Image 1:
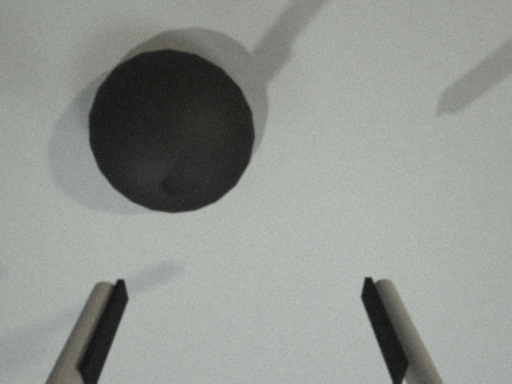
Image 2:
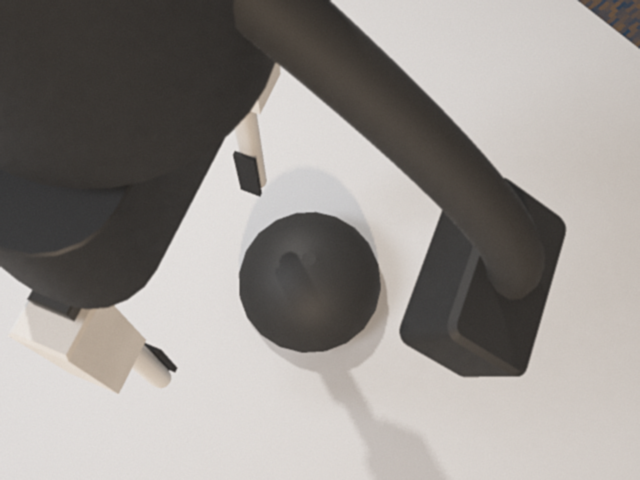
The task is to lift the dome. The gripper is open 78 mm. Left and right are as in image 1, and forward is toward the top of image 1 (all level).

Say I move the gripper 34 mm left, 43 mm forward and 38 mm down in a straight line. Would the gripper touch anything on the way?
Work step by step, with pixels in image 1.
Path of the gripper's tip: [245, 287] to [151, 126]
Height above the table: 64 mm to 26 mm
Nothing is in the way.
Answer: No
